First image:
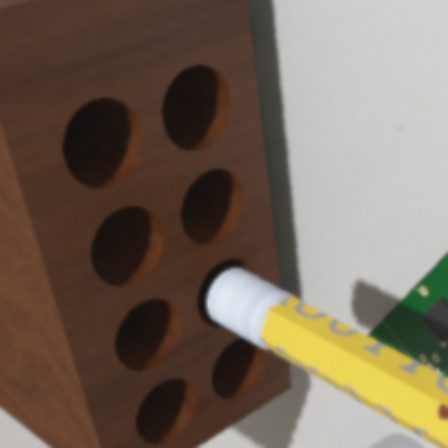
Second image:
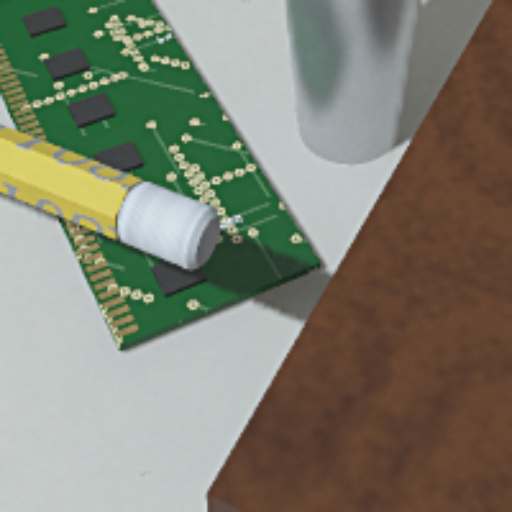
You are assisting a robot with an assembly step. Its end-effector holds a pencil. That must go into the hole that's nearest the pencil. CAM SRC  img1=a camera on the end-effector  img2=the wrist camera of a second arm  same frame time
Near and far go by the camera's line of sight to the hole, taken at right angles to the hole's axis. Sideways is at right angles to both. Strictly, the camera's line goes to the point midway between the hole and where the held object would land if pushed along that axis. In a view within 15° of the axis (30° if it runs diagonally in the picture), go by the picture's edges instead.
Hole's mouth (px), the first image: (128, 247)
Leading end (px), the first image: (226, 293)
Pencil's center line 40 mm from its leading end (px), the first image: (425, 403)
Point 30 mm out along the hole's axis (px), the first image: (249, 315)
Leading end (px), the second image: (208, 241)
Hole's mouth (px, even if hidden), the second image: (361, 295)
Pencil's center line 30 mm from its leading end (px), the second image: (28, 168)
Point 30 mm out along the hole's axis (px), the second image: (163, 215)
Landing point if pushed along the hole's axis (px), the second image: (361, 303)
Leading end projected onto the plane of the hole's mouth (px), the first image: (135, 243)
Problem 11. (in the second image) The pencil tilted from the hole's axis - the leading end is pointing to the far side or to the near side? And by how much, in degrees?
0 degrees
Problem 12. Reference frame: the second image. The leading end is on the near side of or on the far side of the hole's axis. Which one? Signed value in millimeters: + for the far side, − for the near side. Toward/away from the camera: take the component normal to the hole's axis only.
1.2
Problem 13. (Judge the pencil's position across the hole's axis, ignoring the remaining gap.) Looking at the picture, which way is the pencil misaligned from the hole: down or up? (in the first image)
Up
